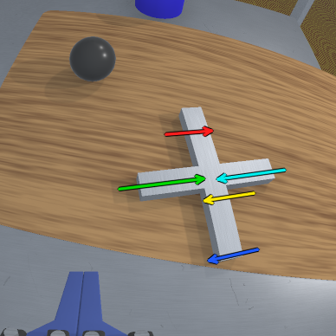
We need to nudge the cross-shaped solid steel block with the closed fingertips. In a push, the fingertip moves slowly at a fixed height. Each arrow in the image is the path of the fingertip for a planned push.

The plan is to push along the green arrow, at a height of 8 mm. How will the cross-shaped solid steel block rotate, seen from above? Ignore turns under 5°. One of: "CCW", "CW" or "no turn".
no turn
